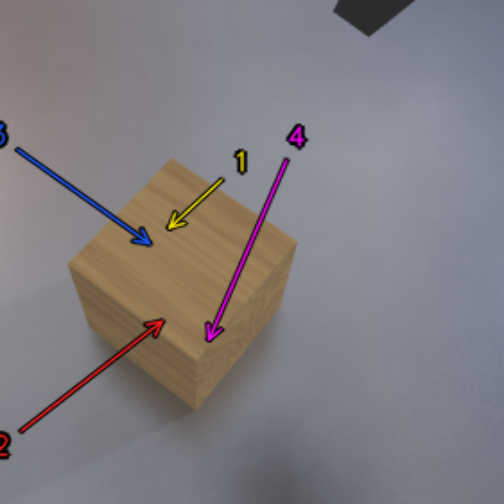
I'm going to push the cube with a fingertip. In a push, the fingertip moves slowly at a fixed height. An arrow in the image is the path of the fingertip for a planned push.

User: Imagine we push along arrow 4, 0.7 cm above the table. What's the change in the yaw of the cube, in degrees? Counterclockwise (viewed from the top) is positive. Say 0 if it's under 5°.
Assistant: -55
